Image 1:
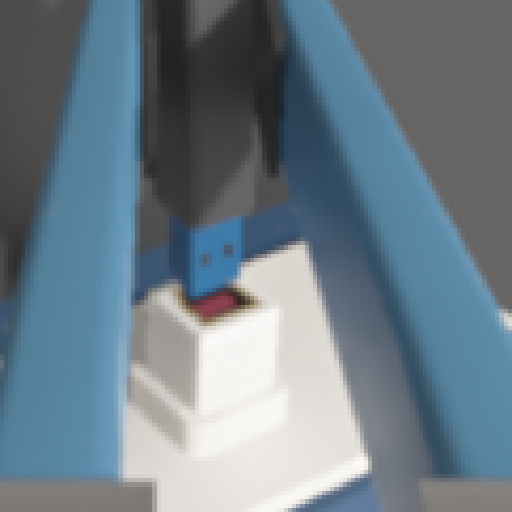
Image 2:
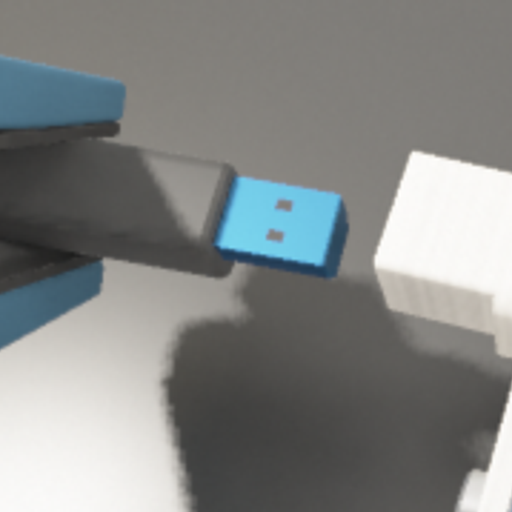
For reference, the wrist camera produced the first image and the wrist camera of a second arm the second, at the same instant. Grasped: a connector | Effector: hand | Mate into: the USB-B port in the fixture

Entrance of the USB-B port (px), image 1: (213, 298)
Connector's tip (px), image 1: (201, 275)
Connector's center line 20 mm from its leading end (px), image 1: (202, 151)
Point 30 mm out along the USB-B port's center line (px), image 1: (223, 107)
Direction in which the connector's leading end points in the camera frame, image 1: [0.03, 0.89, 0.45]
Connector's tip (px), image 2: (338, 242)
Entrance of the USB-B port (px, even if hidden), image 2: (401, 232)
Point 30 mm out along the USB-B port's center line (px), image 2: (146, 172)
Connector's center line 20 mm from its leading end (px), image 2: (158, 210)
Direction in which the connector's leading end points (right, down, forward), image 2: [0.98, 0.18, -0.06]
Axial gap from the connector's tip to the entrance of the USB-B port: 6 mm
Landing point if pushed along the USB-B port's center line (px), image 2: (390, 254)
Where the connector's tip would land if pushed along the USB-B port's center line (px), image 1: (199, 311)
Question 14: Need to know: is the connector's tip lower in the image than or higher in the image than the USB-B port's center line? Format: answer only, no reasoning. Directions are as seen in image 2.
Lower
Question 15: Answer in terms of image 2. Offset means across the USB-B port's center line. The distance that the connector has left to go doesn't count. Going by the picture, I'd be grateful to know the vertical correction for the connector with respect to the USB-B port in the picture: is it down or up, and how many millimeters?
Up, 3 mm
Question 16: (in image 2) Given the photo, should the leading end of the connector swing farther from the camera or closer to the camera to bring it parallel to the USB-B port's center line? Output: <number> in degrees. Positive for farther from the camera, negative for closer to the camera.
-3.2
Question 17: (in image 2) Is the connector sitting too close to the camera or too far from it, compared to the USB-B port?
Too close
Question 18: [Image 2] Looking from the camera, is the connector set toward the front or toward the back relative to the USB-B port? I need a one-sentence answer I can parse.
It is set toward the front.
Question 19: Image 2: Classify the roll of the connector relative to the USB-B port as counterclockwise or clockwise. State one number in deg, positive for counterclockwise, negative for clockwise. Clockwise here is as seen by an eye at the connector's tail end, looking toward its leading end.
-3.5
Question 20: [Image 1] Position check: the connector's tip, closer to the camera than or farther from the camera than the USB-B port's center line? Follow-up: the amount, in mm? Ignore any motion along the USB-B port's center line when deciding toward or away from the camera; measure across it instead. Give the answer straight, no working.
3 mm closer
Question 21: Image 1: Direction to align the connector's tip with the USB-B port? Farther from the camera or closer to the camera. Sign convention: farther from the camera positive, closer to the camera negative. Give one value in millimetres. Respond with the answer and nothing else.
+3
